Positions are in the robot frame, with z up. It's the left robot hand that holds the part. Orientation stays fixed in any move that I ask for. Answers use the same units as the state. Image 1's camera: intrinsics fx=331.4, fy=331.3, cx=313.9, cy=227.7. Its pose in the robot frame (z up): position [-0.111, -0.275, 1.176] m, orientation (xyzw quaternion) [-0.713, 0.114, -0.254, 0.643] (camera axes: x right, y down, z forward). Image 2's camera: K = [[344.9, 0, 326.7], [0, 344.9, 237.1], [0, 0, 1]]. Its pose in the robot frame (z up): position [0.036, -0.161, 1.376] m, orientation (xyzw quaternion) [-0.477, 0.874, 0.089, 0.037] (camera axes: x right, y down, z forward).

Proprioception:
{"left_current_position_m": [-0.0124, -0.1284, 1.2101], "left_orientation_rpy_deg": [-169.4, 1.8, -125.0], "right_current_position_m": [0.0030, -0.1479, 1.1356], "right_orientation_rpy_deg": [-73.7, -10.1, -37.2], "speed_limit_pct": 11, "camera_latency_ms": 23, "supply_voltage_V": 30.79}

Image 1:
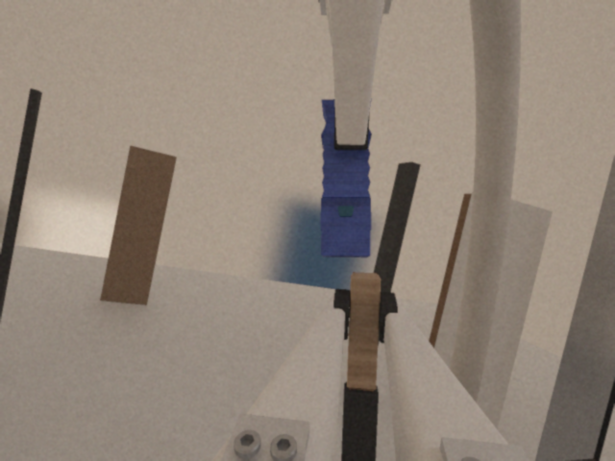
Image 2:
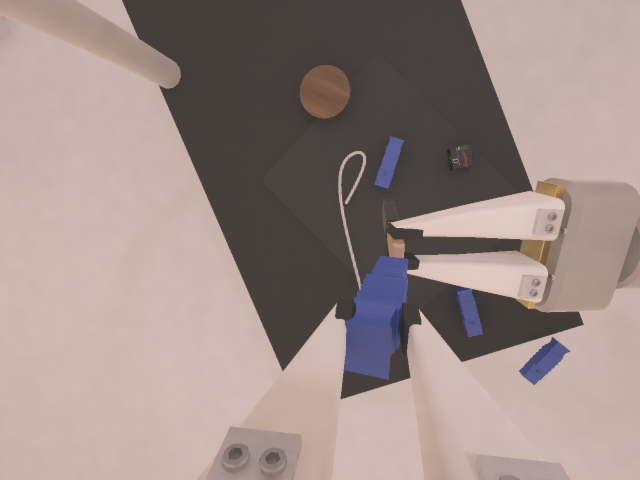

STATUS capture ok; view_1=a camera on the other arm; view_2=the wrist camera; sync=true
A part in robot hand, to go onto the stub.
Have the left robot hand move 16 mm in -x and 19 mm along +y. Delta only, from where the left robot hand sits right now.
[-0.0160, 0.0190, 0.0000]
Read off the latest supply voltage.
30.79 V
